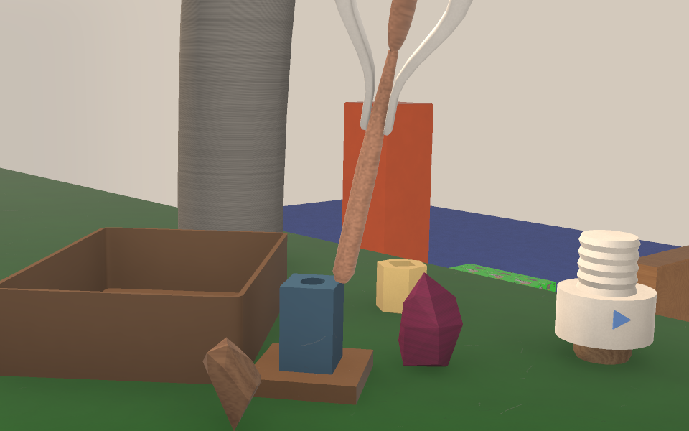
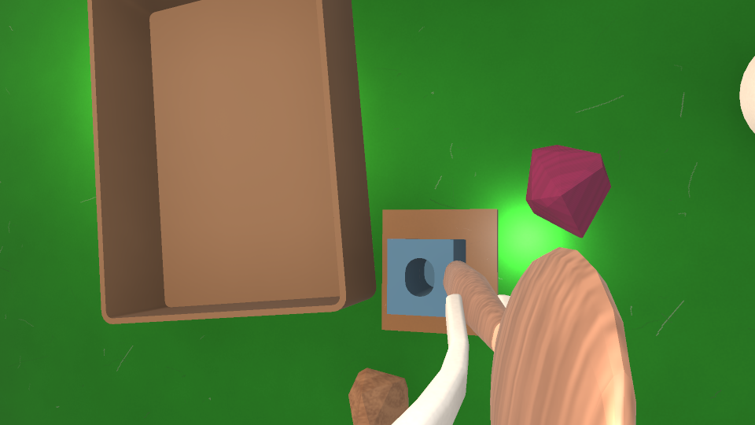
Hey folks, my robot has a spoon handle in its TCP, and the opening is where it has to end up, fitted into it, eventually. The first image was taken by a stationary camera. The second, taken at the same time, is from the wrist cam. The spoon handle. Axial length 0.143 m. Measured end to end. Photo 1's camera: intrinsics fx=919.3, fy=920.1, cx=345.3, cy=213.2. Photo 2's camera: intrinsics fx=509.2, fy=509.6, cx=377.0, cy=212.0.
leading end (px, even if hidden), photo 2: [455, 276]
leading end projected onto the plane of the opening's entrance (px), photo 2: [456, 276]
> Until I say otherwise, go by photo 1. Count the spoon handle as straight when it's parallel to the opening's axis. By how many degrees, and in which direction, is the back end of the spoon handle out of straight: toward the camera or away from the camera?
3°, toward the camera
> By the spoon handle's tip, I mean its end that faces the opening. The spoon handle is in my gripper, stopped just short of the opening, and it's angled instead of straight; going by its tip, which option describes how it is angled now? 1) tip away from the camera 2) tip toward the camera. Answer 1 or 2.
1
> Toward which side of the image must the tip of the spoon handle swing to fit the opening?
Right
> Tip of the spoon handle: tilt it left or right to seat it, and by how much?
Right by 11°
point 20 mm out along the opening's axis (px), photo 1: [313, 236]
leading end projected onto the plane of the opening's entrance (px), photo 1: [341, 282]
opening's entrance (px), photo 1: [312, 281]
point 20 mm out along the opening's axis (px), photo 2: [406, 281]
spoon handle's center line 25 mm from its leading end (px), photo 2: [461, 284]
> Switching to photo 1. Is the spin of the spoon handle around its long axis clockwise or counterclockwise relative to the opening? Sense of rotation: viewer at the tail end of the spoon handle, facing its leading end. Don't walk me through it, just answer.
clockwise
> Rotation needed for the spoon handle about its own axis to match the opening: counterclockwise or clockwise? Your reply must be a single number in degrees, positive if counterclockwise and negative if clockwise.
12
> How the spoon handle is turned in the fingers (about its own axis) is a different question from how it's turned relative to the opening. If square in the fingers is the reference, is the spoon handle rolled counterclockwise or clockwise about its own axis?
clockwise
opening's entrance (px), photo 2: [419, 277]
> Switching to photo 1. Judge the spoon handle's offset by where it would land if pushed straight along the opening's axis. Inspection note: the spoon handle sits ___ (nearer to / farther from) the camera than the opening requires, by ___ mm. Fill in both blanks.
Nearer to, 1.8 mm
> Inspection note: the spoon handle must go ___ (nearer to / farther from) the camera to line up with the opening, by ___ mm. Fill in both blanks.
Farther from, 1.8 mm
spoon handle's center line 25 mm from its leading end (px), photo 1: [353, 226]
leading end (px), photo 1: [341, 281]
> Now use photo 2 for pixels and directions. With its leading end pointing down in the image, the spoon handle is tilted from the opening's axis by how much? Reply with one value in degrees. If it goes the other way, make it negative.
-1
